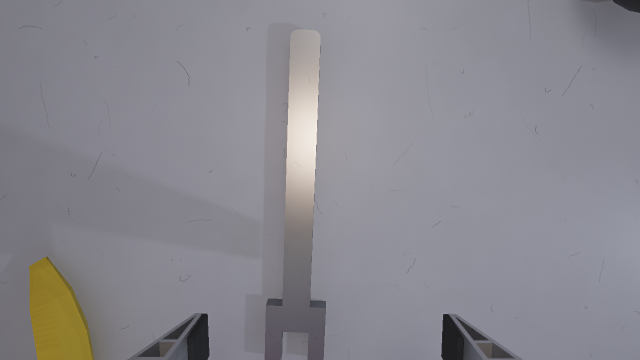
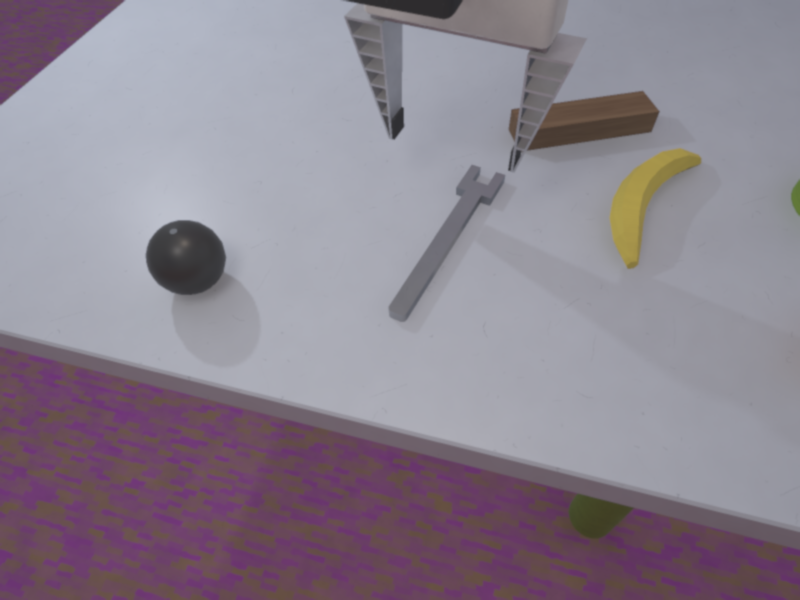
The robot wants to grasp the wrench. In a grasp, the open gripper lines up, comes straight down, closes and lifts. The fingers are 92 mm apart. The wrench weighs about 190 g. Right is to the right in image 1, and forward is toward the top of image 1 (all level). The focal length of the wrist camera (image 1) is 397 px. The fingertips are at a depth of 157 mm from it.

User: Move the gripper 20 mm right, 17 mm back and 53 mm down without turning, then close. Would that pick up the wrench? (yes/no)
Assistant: no

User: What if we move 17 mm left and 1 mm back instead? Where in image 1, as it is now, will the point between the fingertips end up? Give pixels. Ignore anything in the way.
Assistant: (281, 335)
